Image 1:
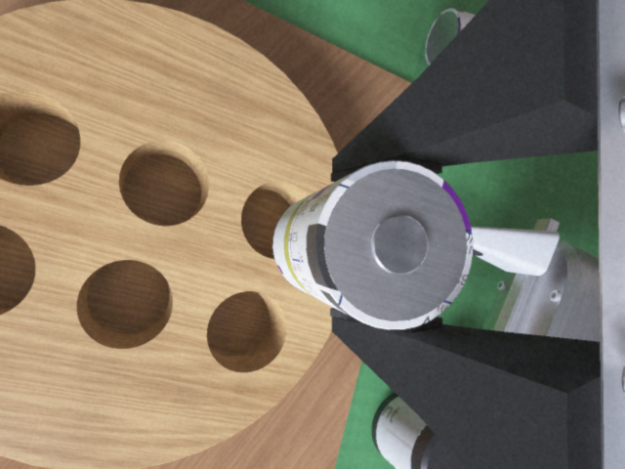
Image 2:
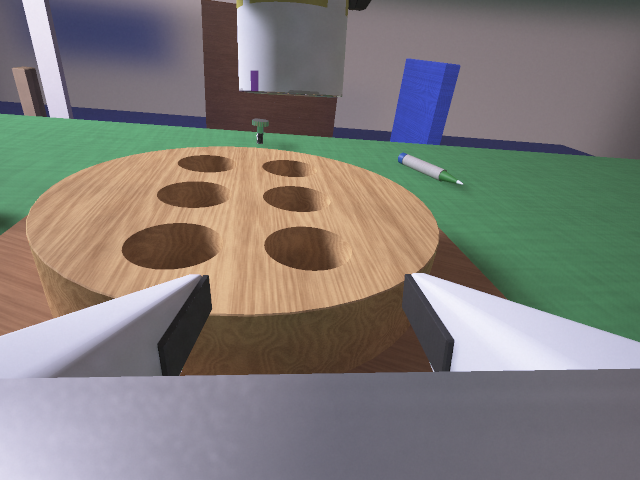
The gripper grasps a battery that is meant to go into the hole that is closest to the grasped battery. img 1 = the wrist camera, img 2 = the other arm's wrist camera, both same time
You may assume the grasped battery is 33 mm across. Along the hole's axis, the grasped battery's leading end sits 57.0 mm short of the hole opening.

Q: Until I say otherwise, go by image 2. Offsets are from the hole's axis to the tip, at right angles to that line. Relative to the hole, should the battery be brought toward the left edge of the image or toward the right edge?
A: It should be brought toward the right edge.
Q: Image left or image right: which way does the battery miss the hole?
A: Image left
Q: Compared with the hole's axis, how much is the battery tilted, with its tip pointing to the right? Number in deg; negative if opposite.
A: 3
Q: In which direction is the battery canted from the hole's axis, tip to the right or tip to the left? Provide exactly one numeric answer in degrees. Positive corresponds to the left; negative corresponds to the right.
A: -3
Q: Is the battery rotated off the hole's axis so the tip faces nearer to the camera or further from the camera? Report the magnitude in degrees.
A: Nearer, 7 degrees
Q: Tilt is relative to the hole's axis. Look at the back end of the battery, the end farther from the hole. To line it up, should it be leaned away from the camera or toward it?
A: Toward it
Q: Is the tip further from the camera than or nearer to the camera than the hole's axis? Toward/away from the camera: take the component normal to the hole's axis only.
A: Nearer
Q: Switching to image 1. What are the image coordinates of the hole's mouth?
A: (279, 220)
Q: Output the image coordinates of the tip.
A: (322, 244)
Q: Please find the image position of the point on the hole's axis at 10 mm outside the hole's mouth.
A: (286, 219)
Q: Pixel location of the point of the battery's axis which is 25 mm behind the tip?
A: (344, 244)
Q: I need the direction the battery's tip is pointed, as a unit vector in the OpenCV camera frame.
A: [-0.22, 0.02, 0.98]
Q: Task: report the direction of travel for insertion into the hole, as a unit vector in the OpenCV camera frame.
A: [-0.35, 0.02, 0.94]
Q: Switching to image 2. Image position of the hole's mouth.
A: (308, 246)
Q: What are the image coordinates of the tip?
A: (291, 94)
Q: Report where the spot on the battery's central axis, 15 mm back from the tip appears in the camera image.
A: (292, 42)
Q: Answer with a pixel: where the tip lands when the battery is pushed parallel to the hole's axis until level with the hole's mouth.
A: (281, 247)
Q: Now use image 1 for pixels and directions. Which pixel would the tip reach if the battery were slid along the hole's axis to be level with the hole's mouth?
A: (275, 244)
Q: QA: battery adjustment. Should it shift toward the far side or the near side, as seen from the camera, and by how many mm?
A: Far side, 3.1 mm
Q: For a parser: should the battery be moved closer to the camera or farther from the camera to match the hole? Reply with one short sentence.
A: It should be moved farther from the camera.
